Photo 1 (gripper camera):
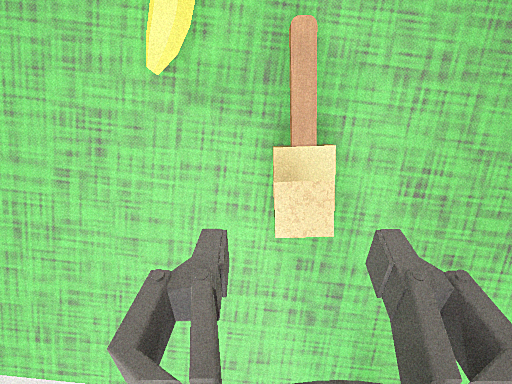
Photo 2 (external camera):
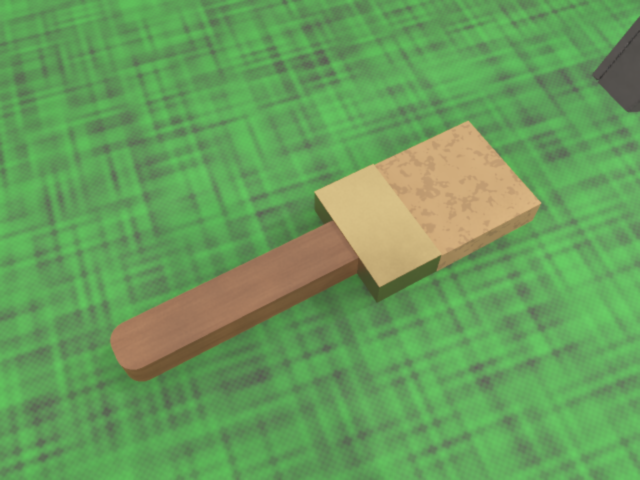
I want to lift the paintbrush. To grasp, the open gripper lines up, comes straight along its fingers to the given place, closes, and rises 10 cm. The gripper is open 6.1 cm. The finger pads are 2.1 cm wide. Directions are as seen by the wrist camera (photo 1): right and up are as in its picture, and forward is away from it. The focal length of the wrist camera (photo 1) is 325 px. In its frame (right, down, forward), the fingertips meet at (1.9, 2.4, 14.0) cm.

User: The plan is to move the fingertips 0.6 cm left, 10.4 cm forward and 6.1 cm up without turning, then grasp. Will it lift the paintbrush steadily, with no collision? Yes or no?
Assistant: No

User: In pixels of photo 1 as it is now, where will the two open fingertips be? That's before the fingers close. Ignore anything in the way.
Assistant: (232, 142) and (313, 142)
